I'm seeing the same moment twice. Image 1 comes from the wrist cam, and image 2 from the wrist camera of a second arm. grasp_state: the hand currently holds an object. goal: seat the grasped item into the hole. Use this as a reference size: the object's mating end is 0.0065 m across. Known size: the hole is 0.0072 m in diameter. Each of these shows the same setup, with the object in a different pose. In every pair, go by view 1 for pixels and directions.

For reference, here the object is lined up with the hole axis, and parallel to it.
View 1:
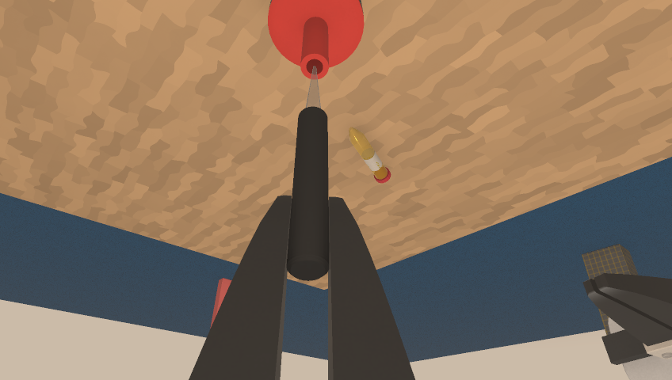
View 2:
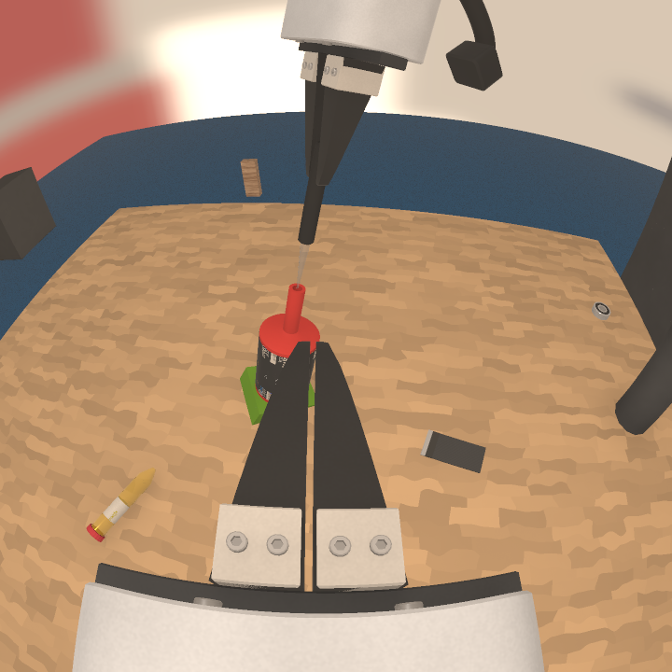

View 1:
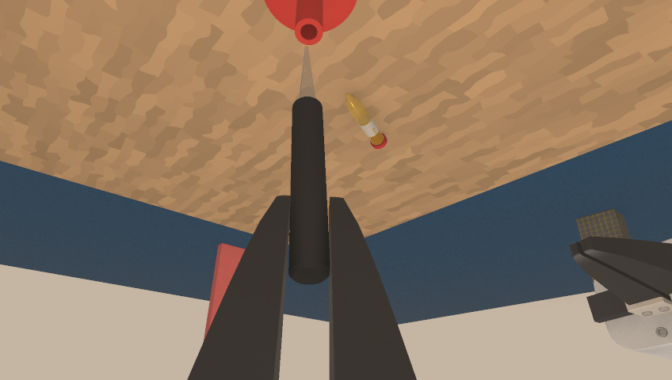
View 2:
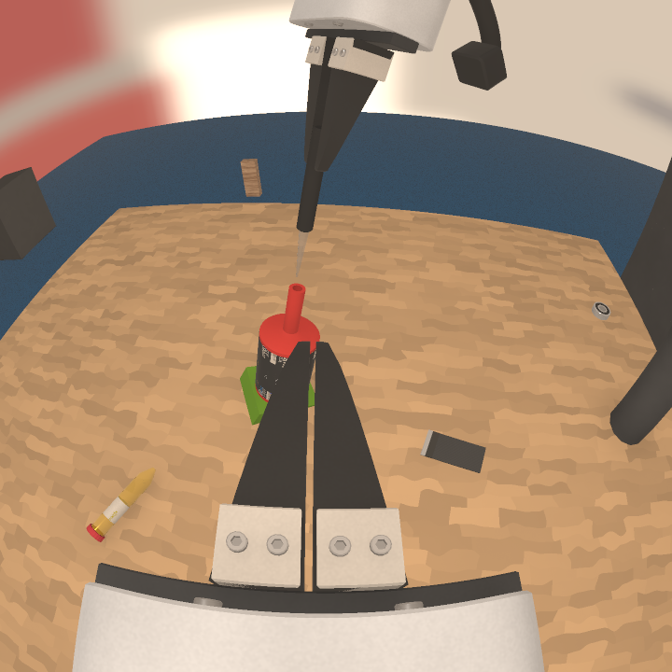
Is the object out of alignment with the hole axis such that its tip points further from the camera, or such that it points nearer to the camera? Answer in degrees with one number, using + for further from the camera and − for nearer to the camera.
-2
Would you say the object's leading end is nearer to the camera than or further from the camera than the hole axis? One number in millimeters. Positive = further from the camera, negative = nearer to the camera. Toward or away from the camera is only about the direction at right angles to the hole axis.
1.6
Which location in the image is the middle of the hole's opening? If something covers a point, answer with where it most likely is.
(308, 32)

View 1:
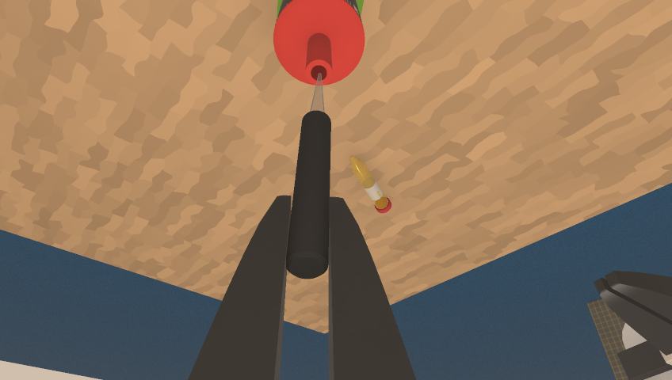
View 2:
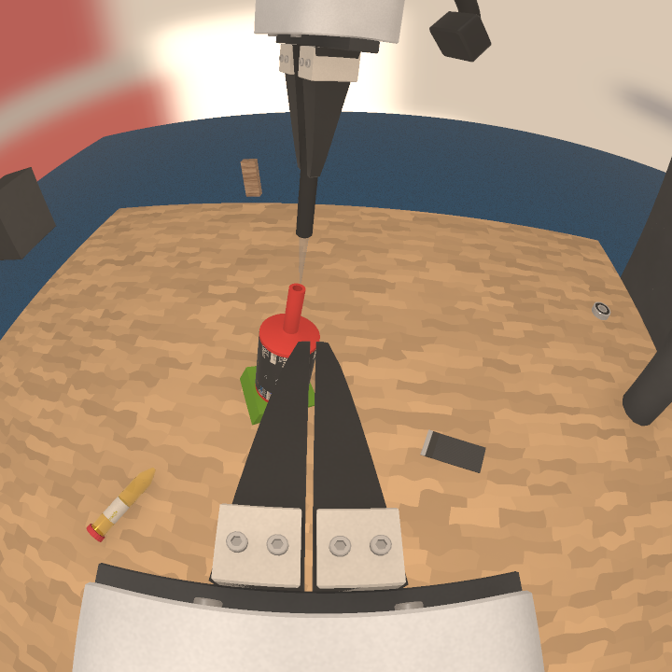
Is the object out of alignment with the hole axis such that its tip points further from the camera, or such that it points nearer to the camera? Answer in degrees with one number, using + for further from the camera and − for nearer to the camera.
-5
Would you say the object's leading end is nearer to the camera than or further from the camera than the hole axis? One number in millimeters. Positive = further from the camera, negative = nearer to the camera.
-1.4
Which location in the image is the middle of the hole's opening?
(318, 73)

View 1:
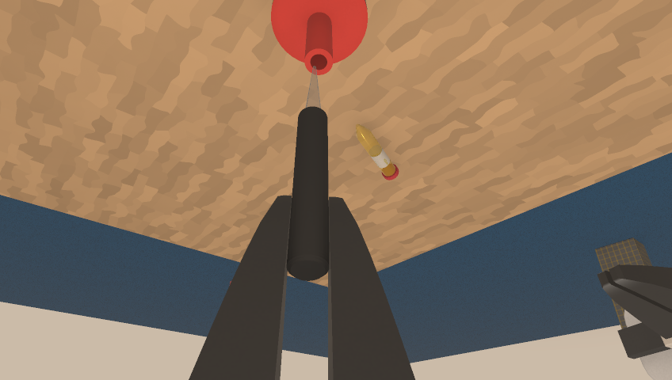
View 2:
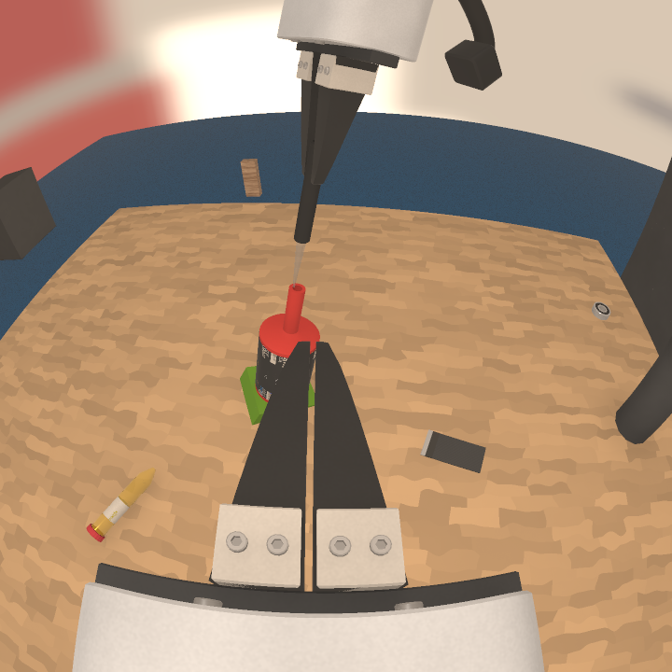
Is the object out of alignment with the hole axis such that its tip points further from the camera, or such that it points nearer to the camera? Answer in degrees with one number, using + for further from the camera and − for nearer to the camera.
0
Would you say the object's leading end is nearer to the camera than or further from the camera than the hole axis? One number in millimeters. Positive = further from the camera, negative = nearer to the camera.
2.2
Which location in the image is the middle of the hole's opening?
(318, 62)

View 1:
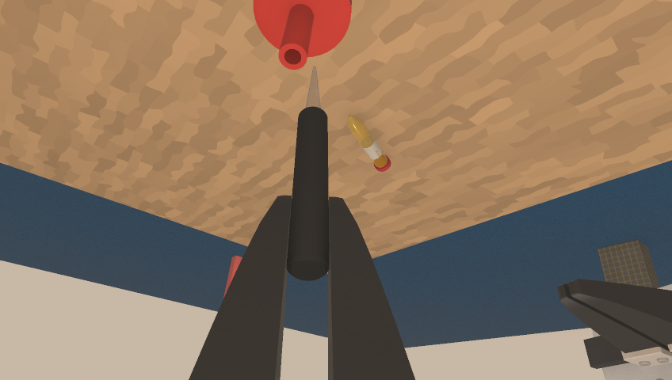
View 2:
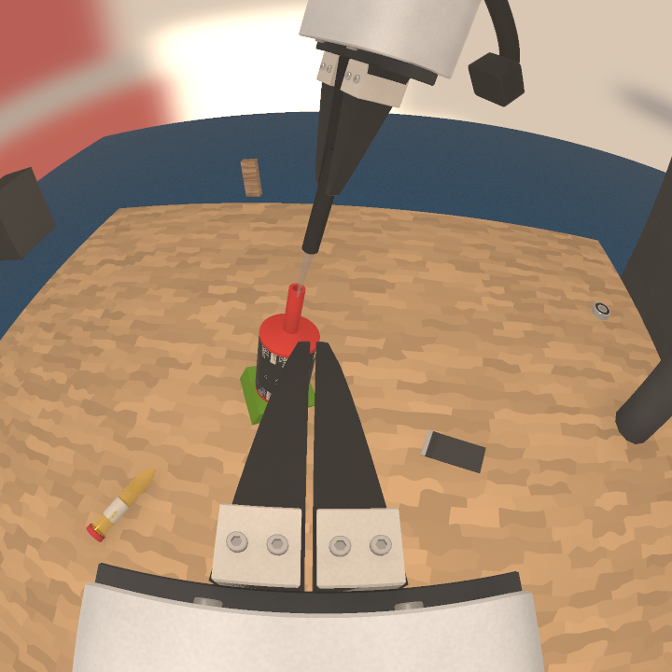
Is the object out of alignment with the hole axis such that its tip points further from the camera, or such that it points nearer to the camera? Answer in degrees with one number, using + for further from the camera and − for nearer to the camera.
3
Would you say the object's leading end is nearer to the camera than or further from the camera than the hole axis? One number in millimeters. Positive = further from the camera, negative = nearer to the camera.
2.5
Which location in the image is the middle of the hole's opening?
(292, 56)

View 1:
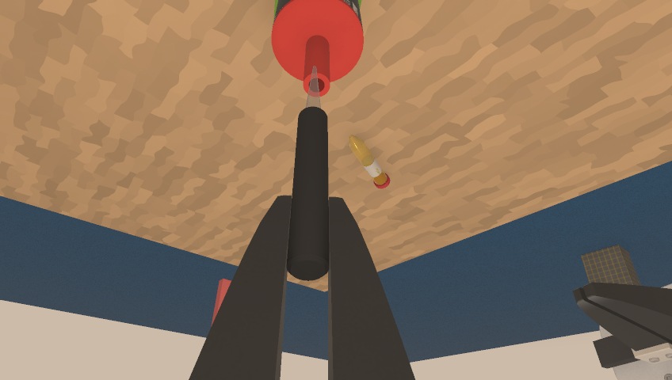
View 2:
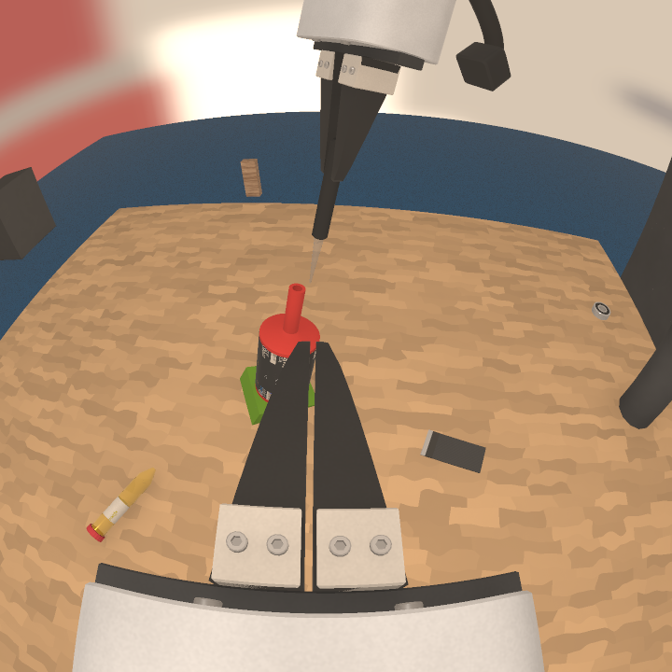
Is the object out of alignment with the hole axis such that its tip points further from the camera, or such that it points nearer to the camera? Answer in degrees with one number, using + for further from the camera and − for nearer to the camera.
0
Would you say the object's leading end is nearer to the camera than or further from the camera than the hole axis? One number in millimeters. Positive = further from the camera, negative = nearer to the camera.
-10.1
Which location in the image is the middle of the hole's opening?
(316, 85)
